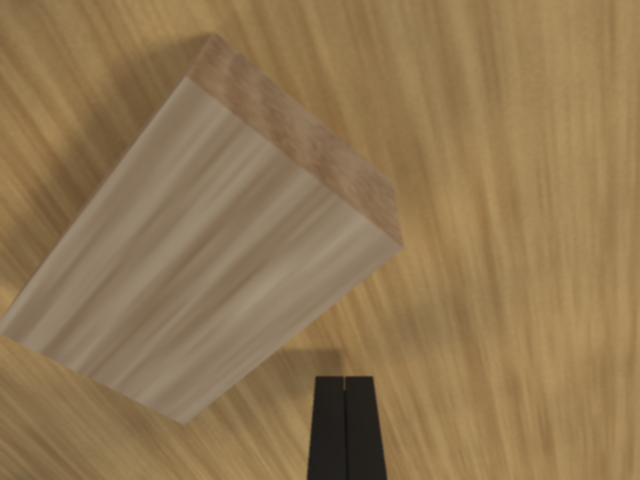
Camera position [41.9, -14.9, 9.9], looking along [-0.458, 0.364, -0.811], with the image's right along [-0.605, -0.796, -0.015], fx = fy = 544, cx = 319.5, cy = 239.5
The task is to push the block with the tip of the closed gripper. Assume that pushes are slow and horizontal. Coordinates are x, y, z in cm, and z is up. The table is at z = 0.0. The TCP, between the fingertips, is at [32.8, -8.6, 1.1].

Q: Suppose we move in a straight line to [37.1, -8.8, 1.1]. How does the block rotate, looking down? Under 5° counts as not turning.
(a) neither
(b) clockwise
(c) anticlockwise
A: a
